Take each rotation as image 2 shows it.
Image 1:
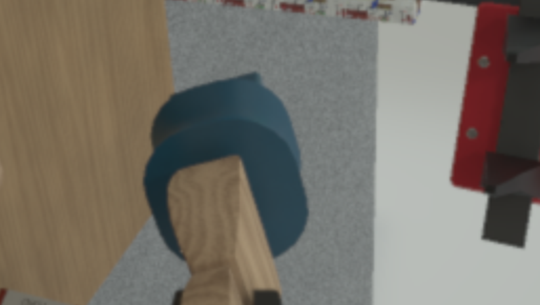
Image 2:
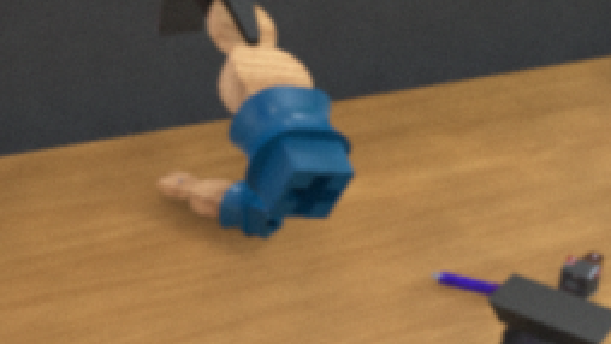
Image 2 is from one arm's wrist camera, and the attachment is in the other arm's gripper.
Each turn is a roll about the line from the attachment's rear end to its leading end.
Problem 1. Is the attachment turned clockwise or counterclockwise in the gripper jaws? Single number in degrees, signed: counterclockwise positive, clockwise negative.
-16
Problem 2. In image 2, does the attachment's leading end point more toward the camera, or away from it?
Toward
